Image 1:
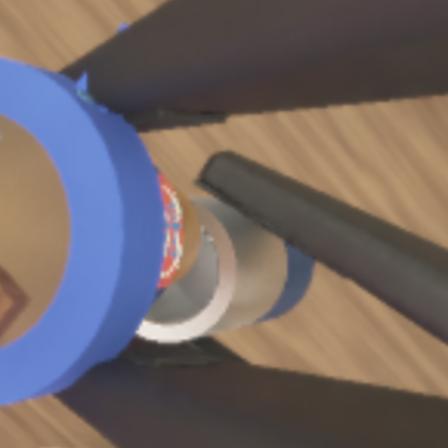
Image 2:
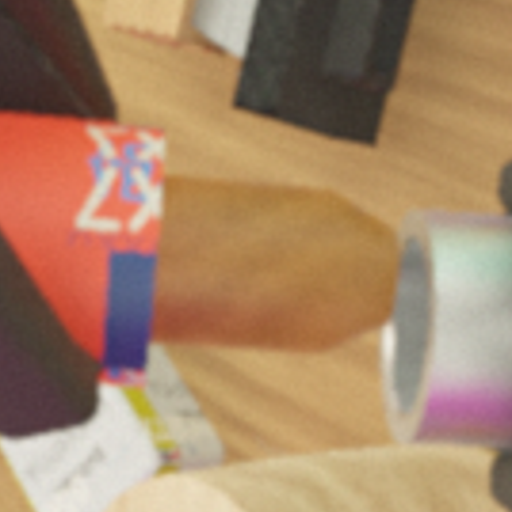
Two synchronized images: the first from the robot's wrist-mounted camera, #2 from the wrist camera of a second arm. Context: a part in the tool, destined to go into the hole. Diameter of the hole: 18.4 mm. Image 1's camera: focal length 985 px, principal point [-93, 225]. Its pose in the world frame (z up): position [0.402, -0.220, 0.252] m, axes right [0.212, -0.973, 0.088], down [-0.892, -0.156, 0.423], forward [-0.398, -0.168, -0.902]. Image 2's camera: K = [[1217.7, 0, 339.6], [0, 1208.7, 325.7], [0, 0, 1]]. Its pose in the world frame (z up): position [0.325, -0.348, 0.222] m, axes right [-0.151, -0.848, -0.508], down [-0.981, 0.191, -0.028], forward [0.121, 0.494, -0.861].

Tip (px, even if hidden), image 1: [165, 235]
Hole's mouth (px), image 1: [164, 268]
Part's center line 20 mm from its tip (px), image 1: [110, 234]
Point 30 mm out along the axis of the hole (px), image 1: [77, 275]
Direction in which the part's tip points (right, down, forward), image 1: [0.62, 0.02, 0.78]
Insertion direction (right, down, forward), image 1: [0.62, 0.00, 0.78]
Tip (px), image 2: [387, 277]
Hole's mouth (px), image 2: [406, 326]
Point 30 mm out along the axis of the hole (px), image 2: [114, 311]
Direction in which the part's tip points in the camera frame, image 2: [0.98, 0.07, 0.17]
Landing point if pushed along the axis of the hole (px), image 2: [403, 277]
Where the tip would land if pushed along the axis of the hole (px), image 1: [169, 235]
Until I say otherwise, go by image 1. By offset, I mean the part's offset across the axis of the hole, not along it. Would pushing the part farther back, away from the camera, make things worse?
No
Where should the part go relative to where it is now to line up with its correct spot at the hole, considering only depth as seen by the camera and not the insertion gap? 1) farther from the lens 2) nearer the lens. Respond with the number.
1
